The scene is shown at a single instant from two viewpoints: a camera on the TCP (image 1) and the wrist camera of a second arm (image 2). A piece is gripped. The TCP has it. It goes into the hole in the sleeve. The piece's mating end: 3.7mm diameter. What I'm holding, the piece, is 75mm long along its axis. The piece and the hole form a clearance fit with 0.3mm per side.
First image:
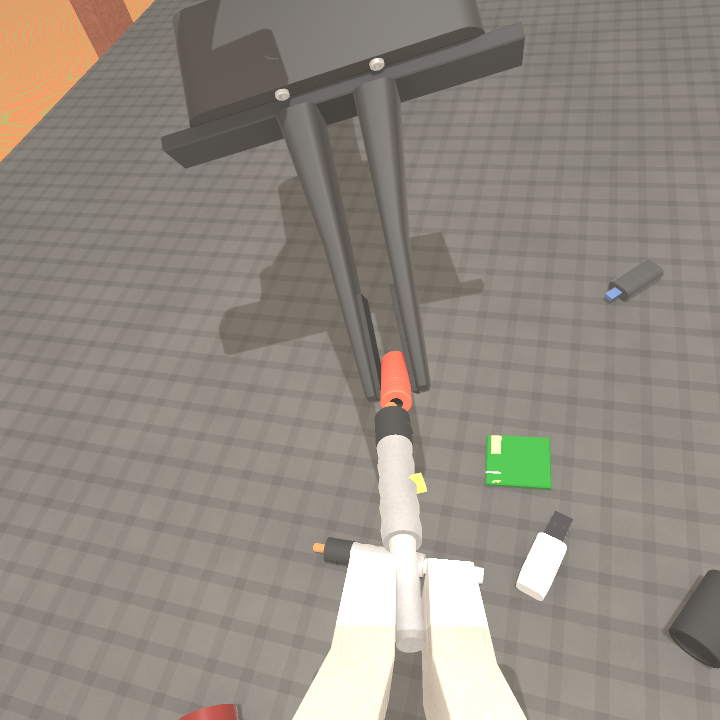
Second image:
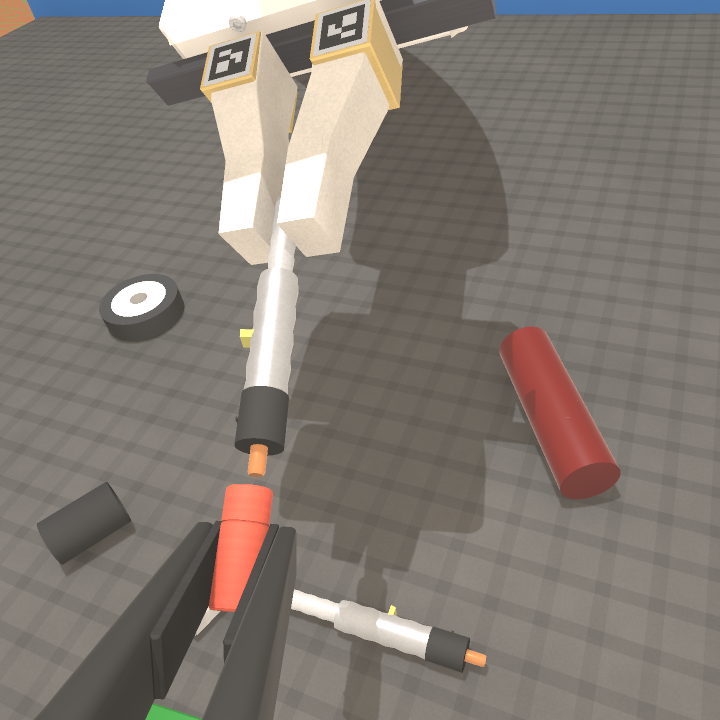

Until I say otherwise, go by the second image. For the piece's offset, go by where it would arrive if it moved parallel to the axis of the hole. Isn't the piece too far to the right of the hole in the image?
Yes
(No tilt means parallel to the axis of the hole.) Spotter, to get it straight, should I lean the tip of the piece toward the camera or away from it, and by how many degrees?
Away from the camera, 5°
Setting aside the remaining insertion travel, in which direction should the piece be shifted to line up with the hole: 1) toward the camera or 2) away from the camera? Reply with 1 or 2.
2
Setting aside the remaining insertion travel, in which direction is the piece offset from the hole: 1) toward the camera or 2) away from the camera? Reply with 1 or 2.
1
